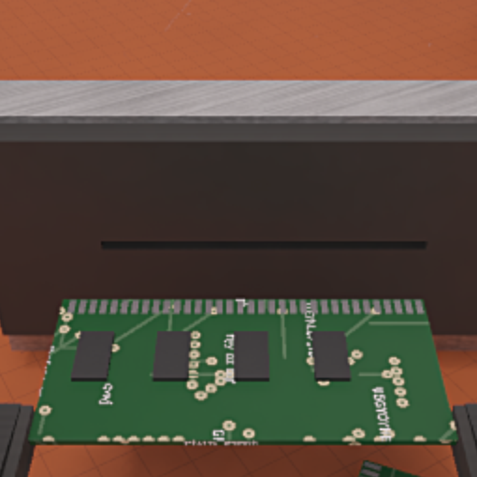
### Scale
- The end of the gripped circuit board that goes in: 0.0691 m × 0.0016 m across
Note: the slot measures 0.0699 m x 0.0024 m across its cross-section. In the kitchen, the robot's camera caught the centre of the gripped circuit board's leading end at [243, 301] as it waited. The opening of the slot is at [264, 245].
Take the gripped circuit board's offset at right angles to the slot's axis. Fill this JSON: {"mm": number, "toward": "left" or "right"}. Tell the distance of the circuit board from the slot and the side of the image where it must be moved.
{"mm": 4.5, "toward": "right"}
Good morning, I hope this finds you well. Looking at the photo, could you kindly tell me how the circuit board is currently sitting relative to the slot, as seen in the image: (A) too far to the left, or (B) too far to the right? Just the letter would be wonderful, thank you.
A
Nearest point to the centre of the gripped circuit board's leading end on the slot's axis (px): [266, 312]
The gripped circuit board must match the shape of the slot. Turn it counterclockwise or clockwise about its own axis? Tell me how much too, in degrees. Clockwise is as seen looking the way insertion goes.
0°
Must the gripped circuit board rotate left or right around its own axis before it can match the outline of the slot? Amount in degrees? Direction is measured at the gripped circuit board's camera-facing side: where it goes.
0°
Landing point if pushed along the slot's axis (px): [243, 235]
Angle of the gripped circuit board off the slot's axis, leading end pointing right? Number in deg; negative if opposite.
0
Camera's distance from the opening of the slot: 17.6 cm
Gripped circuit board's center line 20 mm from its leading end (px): [243, 378]
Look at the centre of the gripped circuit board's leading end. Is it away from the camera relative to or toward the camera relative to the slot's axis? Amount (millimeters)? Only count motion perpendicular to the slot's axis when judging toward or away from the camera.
Toward, 2.9 mm
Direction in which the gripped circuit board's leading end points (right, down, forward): [0.00, -0.64, 0.77]
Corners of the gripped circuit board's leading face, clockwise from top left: [70, 298], [415, 298], [414, 304], [71, 304]
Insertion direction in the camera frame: [0.00, -0.64, 0.77]
